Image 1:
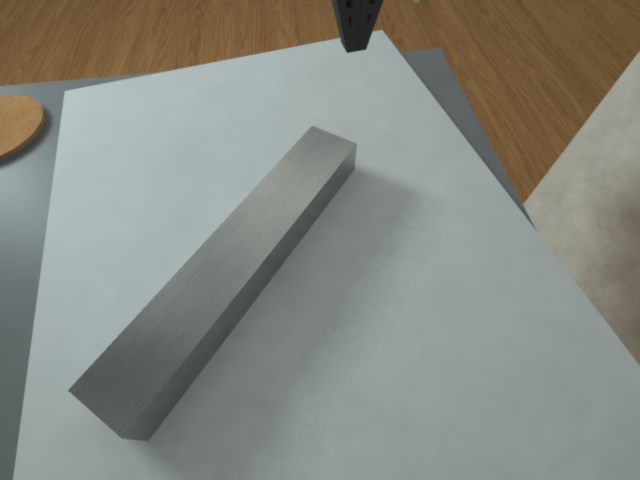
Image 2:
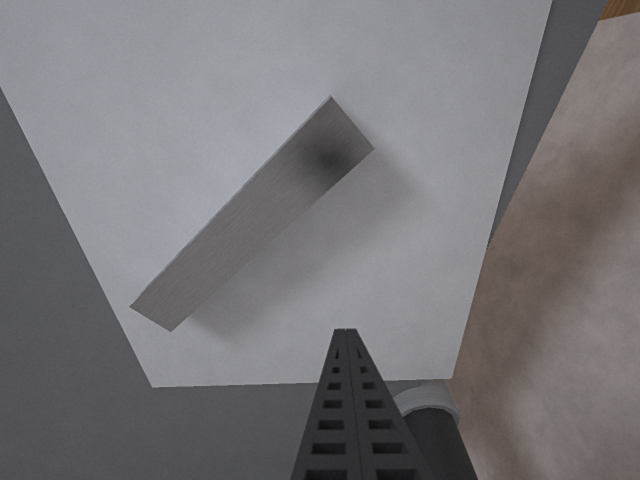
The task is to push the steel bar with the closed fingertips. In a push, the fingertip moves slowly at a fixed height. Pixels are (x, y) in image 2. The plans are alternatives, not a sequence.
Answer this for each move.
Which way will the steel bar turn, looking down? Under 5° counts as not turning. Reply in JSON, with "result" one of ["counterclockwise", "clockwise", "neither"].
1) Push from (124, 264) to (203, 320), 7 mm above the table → {"result": "counterclockwise"}
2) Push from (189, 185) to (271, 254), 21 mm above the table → {"result": "clockwise"}
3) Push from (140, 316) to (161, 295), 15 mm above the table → {"result": "neither"}
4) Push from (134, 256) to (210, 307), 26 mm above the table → {"result": "counterclockwise"}
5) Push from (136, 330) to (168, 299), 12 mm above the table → {"result": "neither"}
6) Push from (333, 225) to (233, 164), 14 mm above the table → {"result": "counterclockwise"}
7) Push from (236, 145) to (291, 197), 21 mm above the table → {"result": "clockwise"}
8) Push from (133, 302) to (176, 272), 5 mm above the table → {"result": "neither"}
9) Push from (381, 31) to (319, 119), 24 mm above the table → {"result": "neither"}
